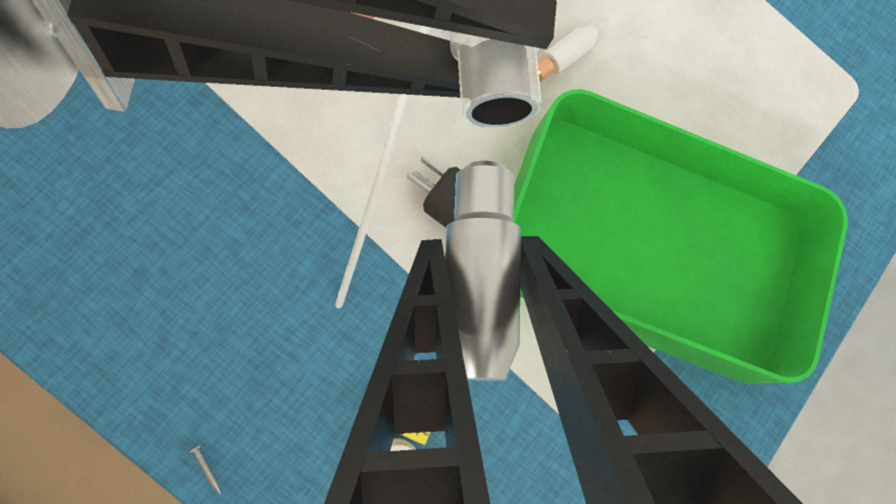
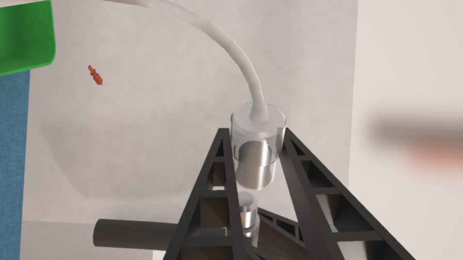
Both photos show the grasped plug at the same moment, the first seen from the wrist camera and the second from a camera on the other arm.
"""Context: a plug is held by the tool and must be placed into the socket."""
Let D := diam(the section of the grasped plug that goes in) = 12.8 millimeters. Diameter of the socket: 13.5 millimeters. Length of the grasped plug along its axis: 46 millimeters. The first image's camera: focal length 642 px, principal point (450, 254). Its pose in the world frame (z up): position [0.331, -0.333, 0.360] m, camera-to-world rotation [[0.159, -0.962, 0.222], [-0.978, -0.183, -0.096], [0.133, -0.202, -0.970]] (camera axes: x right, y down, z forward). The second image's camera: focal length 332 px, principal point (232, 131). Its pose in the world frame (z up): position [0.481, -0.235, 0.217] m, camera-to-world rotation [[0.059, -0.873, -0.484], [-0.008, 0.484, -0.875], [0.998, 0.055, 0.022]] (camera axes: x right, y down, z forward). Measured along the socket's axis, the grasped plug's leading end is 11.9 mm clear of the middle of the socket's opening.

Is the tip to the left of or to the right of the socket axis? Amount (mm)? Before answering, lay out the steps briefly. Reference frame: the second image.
Tip at (244, 198), socket at (253, 174)
Gap along the axis ≈ 11.9 mm
Pushed straight in, it lands at (245, 181)
Its miss has a component of 7.5 px to the left
Scale that way ≈ 2.34 px/mm
Offset = 7.5 / 2.34 = 3.2 mm
Final answer: 3.2 mm left

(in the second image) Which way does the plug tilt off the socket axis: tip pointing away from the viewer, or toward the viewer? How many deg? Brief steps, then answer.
Tip at (244, 198)
10 mm back along its center line: (243, 213)
If it were straight, that would be at (243, 212)
The difference has a component of 1.7 px toward the viewer
At about 1.8 px/mm, that's 1.7 / 1.8 = 0.9 mm
Its tail end leans asin(0.9 / 10) = 5° that way, so its tip points away from the viewer
Final answer: 5° away

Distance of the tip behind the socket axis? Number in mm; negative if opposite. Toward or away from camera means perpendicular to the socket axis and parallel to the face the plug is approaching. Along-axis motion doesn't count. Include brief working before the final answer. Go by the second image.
The second image: tip at (244, 198), socket at (253, 174)
The first image: tip at (485, 168), socket at (501, 111)
Let g be the gap along the axis, d the offset away from the second image's camera, and s the offset to the right in the second image
s ≈ -3.2 mm
In the second image it looks 11.0 mm out along the axis: 0.66 g - 0.75 d - 0.01 s = 11.0
In the first image it looks 11.8 mm out along the axis: 0.9 g + 0.07 d - 0.43 s = 11.8
Solving: g = 11.9 mm, d = -4.1 mm
Final answer: -4.1

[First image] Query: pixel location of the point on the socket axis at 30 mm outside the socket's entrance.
(512, 242)

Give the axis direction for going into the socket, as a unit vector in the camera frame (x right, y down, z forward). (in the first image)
[-0.06, -0.97, 0.23]

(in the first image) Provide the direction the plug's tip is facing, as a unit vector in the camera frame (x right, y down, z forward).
[0.04, -0.97, 0.24]

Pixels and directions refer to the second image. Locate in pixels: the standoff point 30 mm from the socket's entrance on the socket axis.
(249, 215)

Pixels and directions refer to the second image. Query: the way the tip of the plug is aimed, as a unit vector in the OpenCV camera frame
[0.02, -0.81, -0.58]

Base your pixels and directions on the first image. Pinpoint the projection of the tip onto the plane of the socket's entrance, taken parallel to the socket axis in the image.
(481, 118)

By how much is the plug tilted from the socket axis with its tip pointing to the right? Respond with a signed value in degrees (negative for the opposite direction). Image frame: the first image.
+5

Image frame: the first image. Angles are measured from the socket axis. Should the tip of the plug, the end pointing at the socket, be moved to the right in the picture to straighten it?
No
